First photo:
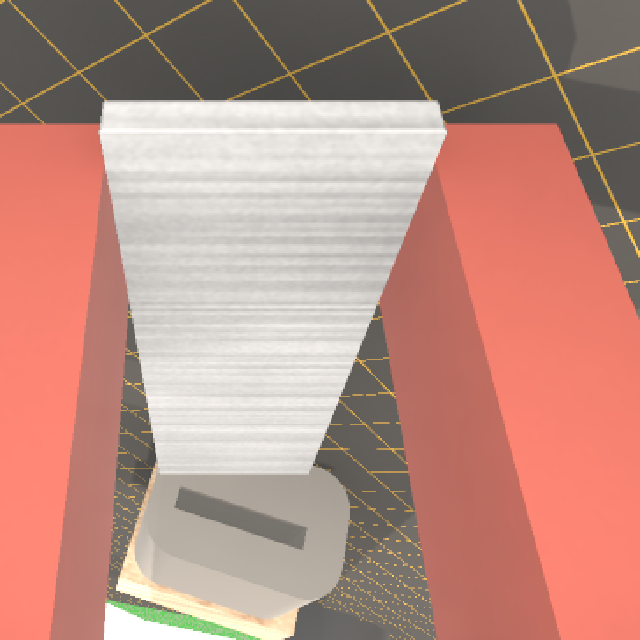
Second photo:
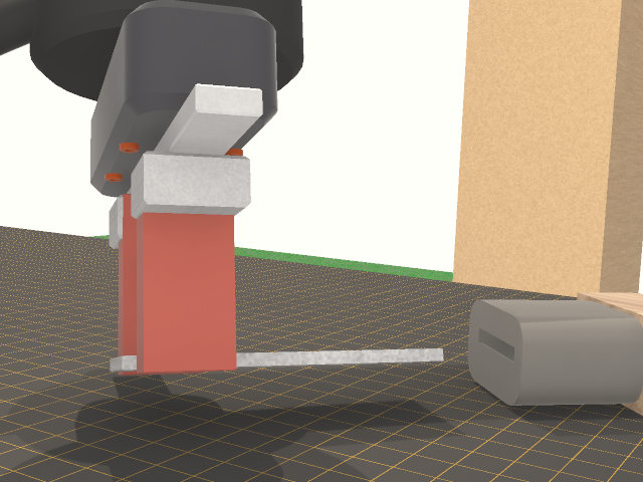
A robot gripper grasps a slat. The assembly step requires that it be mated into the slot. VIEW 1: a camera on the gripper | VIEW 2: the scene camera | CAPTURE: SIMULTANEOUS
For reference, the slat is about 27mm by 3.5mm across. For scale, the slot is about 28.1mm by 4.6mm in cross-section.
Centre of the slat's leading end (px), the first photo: (234, 464)
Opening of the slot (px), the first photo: (240, 517)
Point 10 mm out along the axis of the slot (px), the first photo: (250, 506)
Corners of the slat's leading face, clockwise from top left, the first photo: (160, 454), (307, 454), (308, 474), (159, 474)
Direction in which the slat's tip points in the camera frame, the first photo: [0.00, 0.59, 0.81]
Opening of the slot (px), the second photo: (495, 344)
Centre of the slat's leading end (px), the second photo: (422, 356)
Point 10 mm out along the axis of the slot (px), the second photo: (464, 344)
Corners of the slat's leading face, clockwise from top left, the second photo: (402, 351), (443, 348), (444, 360), (403, 363)
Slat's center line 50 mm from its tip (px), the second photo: (258, 360)
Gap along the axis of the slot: 25.5 mm
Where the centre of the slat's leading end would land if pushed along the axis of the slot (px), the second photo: (503, 355)
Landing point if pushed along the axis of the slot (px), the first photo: (212, 498)
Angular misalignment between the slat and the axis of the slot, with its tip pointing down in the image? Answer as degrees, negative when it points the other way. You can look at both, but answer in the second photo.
-1
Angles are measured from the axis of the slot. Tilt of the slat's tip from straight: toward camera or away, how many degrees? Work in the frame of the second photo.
Away, 8°
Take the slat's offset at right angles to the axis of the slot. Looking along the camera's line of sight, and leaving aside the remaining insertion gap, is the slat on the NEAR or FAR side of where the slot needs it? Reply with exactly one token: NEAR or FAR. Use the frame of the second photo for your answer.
NEAR
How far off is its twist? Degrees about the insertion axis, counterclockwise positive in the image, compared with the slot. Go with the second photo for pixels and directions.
+15
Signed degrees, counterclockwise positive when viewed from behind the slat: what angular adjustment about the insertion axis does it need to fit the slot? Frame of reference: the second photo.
-15
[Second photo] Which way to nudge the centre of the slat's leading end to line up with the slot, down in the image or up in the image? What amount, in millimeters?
Up, 3.4 mm
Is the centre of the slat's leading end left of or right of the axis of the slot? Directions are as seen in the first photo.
Left
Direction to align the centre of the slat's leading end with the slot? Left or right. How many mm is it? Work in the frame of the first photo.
Right, 6.0 mm
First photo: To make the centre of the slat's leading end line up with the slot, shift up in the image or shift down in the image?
Down
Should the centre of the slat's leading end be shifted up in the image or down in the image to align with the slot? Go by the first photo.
Down
